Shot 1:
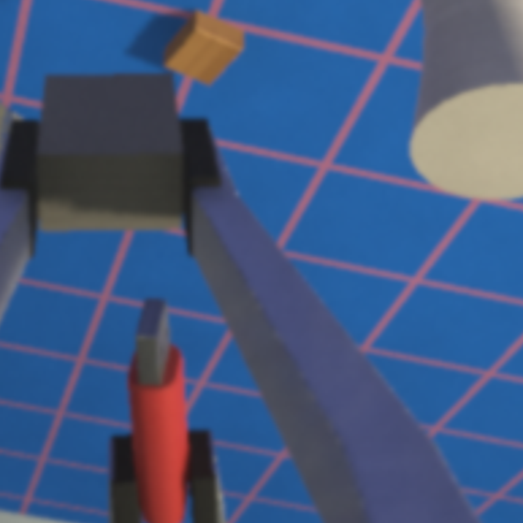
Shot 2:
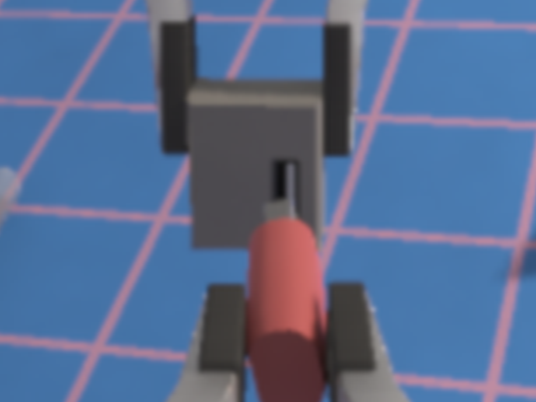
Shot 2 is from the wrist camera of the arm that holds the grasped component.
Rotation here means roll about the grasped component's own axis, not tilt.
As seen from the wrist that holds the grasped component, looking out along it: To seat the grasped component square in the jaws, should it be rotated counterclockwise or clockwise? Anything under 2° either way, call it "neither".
Clockwise
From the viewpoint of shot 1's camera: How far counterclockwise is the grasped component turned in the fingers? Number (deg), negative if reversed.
-12.0
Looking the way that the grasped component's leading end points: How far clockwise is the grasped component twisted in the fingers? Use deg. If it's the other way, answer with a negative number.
-12.0
